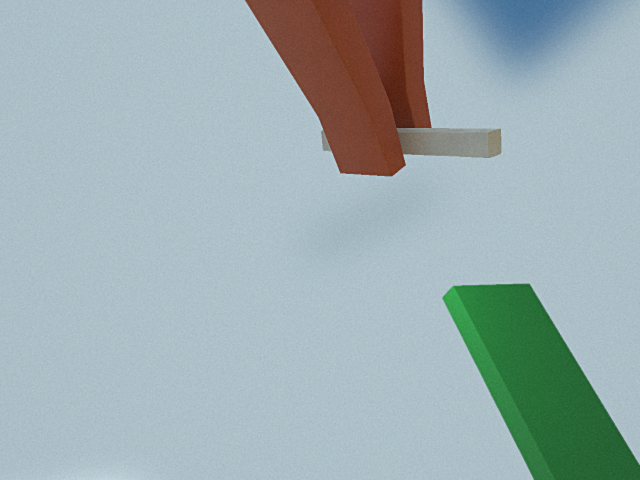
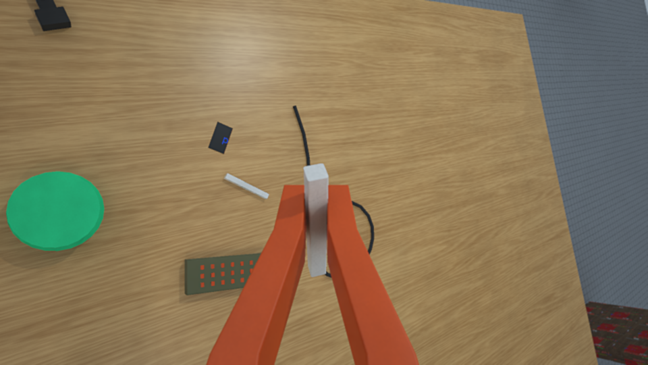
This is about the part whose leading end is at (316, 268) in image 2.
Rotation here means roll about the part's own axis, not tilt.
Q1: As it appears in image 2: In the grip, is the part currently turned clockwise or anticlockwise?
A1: anticlockwise
